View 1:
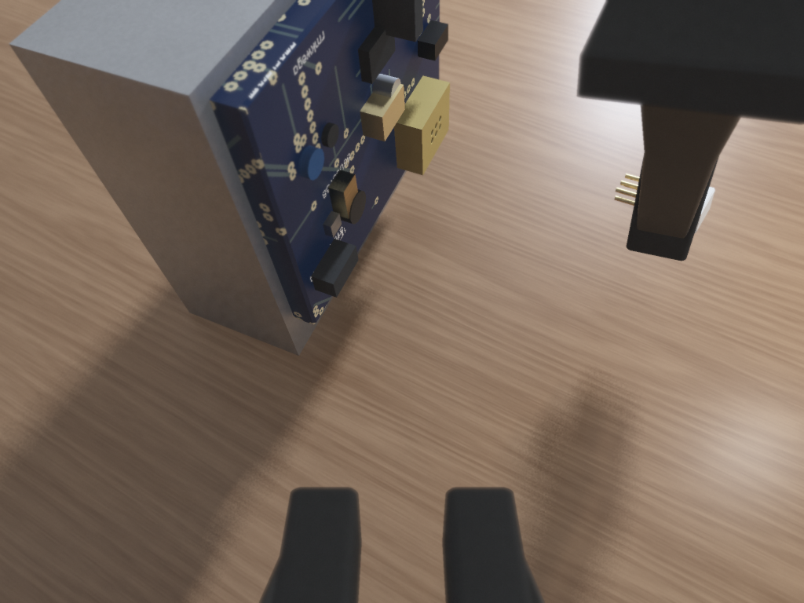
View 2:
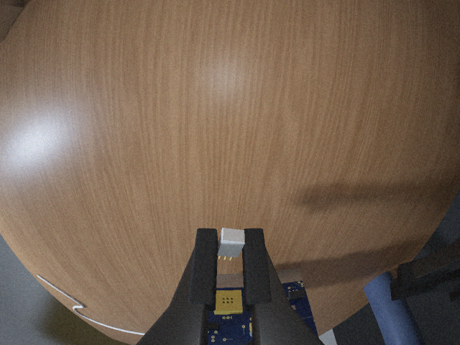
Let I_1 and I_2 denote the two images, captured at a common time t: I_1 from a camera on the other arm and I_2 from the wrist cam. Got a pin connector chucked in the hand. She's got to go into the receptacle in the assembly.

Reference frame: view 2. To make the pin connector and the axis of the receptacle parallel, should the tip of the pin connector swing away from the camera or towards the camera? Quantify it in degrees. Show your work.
Tip at (225, 256)
10 mm back along its center line: (229, 246)
If it were straight, that would be at (224, 242)
The difference has a component of 3.2 px towards the camera
At about 1.82 px/mm, that's 3.2 / 1.82 = 1.8 mm
Its back end leans asin(1.8 / 10) = 10° that way, so its tip points away from the camera
=> Towards, 10°

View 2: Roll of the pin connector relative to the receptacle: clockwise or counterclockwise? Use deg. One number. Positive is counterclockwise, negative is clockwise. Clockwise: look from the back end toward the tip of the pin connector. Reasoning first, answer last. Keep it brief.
Across its tip, its midline runs from (218, 255) to (231, 257)
Matched to the receptacle, that would run from (218, 256) to (231, 257)
So it's rolled about 2° clockwise
=> -2

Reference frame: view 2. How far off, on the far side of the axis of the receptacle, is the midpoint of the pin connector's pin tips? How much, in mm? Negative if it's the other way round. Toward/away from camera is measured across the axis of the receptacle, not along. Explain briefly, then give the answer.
View 2: tip at (225, 256), receptacle at (227, 300)
View 1: tip at (620, 186), receptacle at (436, 129)
Let g be the gap along the axis, d the offset away from view 2's camera, and s the offset to the right in view 2
s ≈ -0.5 mm
In view 2 it looks 20.2 mm out along the axis: 0.39 g + 0.92 d = 20.2
In view 1 it looks 44.5 mm out along the axis: 0.96 g + 0.2 d - 0.19 s = 44.5
Solving: g = 45.7 mm, d = 2.6 mm
=> 2.6

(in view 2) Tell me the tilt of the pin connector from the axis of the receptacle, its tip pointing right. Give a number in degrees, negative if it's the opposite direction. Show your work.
Tip at (225, 256)
10 mm back along its center line: (229, 246)
If it were straight, that would be at (224, 242)
The difference has a component of 4.5 px right
At about 2.43 px/mm, that's 4.5 / 2.43 = 1.9 mm
Its back end leans asin(1.9 / 10) = 11° that way, so its tip points left
=> -11

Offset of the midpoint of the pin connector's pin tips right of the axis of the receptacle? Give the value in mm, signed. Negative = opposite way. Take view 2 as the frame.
-0.5
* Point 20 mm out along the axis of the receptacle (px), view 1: (514, 150)
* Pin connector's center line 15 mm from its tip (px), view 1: (686, 206)
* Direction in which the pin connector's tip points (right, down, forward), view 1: [-0.80, -0.37, 0.48]
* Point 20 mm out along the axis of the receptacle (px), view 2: (227, 286)
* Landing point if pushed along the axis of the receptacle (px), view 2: (227, 296)
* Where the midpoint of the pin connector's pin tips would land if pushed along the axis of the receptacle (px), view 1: (437, 136)

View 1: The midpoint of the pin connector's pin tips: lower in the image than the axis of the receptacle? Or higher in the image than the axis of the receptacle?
Lower

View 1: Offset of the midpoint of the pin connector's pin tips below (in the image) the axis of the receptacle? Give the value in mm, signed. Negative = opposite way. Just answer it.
1.6
